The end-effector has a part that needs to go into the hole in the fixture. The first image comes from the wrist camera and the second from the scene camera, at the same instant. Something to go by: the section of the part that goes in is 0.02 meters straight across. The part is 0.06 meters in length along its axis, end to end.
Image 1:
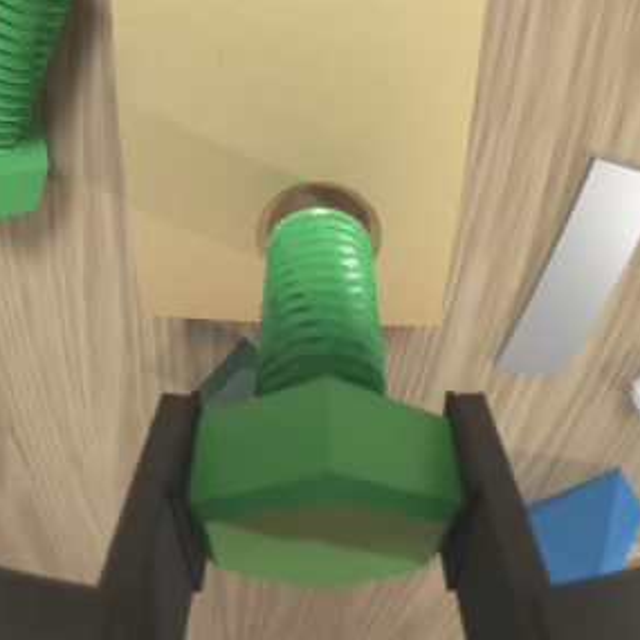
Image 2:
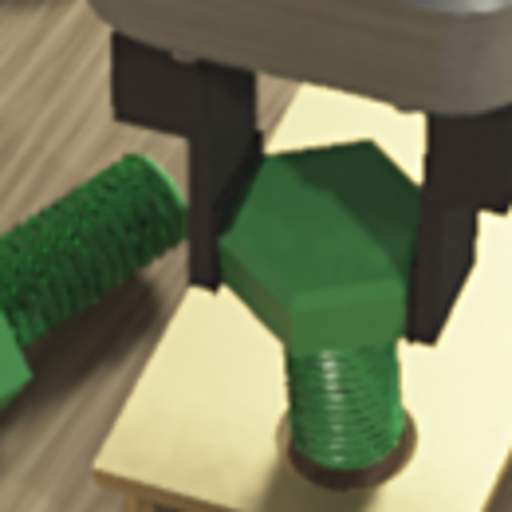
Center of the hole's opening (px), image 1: (318, 238)
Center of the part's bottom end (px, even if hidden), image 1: (318, 247)
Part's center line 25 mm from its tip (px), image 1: (320, 346)
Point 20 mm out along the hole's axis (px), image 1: (318, 299)
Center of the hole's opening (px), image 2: (346, 437)
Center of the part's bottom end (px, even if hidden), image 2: (346, 423)
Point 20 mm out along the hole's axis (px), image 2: (345, 359)
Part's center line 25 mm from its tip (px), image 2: (340, 341)
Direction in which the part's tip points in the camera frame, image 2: [-0.01, 0.48, 0.88]
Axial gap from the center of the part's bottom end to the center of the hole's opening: 3 mm
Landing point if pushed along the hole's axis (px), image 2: (347, 436)
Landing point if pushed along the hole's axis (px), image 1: (318, 238)
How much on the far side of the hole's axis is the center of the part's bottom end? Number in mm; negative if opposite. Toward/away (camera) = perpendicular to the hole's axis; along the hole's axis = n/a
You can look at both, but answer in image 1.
0
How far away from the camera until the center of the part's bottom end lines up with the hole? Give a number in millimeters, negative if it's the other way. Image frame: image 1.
0
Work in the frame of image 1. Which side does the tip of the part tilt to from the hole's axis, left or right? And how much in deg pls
Left, 1 degree
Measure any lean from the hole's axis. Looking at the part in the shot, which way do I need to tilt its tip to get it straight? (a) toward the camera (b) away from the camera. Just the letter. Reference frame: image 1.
b
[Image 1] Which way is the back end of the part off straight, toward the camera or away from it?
Away from the camera, by 8°.
